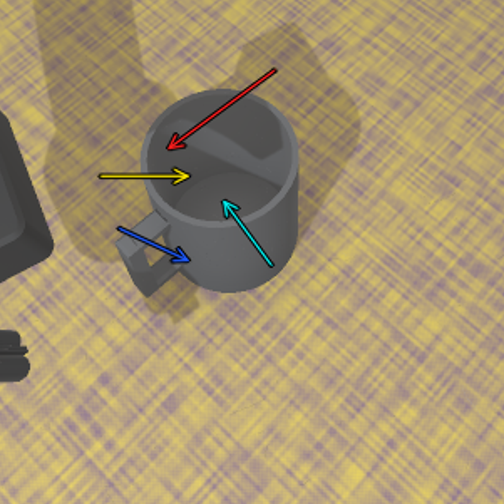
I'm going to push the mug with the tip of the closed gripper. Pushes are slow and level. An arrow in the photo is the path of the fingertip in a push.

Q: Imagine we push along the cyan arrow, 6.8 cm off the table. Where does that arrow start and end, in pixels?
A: From [271, 265] to [224, 201]

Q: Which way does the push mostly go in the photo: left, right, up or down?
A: up

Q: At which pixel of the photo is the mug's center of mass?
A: [219, 207]

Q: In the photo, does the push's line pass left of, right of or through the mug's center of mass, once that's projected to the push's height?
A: Through it

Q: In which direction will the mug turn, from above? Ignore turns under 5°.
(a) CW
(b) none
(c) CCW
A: b
